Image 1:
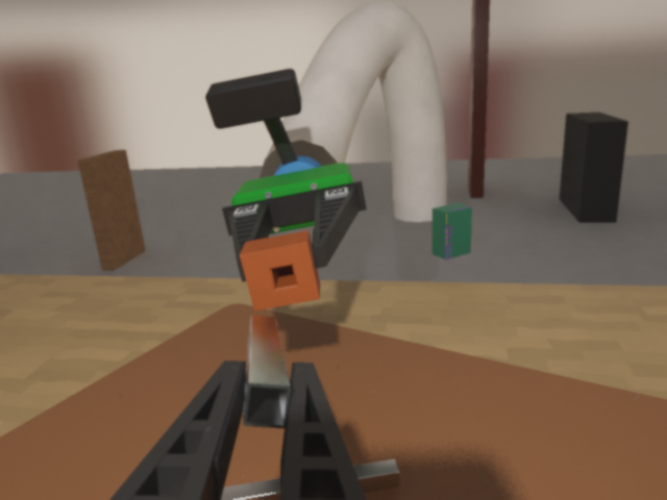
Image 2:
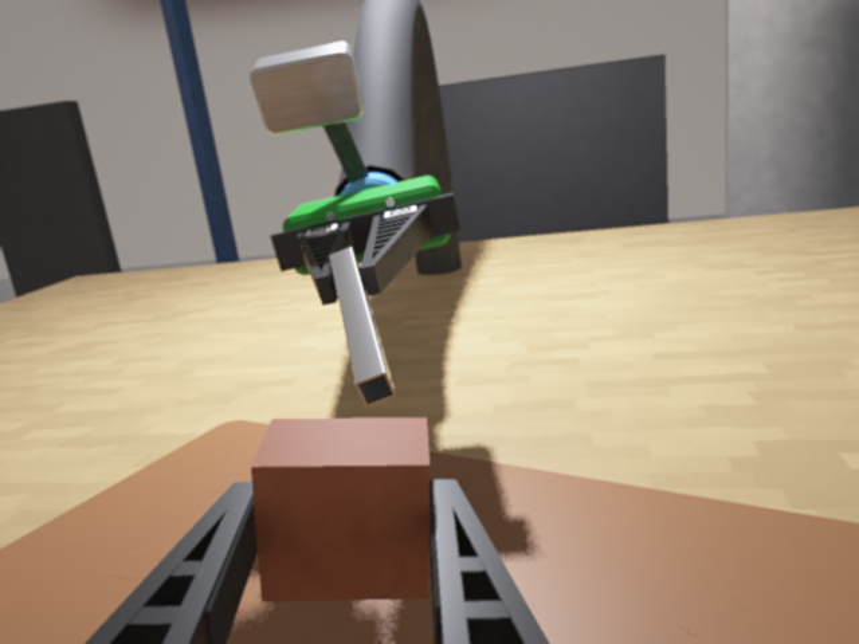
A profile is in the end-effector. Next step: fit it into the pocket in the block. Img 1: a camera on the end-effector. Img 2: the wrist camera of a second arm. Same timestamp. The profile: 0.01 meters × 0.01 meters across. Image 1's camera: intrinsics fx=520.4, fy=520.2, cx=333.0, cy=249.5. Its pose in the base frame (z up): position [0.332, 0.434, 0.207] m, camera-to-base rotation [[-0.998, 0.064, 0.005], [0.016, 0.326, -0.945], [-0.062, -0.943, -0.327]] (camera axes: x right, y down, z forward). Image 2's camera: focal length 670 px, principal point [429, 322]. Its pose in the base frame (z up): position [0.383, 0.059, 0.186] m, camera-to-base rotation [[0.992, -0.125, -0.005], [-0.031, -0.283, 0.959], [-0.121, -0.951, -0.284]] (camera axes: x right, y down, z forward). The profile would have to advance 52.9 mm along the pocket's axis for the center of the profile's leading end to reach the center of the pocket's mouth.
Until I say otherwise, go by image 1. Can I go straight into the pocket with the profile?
No. Tilt the profile's rear end 4 degrees left and 17 degrees to the far side, pivoting on its tip. Twist it 19 degrees counterclockwise, as seen from its rear end. Shift the profile 4 mm right and 2 mm to the near side. Then guide it straight in.
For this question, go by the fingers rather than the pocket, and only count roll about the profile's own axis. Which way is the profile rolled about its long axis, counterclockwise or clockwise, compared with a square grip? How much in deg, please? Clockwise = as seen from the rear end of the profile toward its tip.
5 degrees clockwise
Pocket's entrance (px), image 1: [283, 277]
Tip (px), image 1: [262, 328]
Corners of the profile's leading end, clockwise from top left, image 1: [250, 314], [276, 317], [273, 341], [247, 339]
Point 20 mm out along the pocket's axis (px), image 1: [280, 293]
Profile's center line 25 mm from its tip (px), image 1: [262, 342]
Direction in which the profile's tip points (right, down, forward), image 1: [-0.15, -0.05, 0.99]
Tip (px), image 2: [375, 389]
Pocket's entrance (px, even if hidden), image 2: [344, 481]
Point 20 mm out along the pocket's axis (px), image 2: [351, 440]
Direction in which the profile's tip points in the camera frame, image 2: [0.21, 0.51, -0.84]
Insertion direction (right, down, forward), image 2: [0.03, 0.29, -0.96]
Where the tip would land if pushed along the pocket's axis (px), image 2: [365, 480]
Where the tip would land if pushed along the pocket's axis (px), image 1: [274, 279]
